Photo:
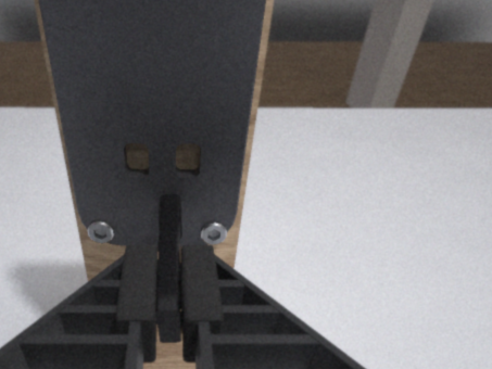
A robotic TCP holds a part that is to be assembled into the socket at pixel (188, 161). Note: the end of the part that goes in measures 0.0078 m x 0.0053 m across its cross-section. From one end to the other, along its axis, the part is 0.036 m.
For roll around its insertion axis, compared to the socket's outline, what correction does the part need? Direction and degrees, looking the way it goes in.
Clockwise 3°
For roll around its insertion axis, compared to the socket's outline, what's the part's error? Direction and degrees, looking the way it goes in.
Counterclockwise 3°
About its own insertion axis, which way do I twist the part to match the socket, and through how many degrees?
Clockwise, through 3 degrees.
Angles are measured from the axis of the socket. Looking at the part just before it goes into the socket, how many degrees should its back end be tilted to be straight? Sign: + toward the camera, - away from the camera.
+7°
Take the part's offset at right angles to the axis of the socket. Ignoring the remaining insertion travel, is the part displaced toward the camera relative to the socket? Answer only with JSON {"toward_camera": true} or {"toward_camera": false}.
{"toward_camera": false}
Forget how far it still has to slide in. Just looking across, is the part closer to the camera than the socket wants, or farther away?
farther away
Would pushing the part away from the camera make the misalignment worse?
Yes
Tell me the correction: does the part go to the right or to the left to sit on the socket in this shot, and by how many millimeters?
To the right, 4 millimeters
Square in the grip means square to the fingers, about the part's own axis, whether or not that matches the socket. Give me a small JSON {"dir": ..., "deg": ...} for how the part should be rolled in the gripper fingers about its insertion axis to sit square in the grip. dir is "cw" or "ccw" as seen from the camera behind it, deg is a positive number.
{"dir": "cw", "deg": 3}
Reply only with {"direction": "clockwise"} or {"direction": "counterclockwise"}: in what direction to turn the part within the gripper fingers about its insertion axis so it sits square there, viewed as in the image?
{"direction": "clockwise"}
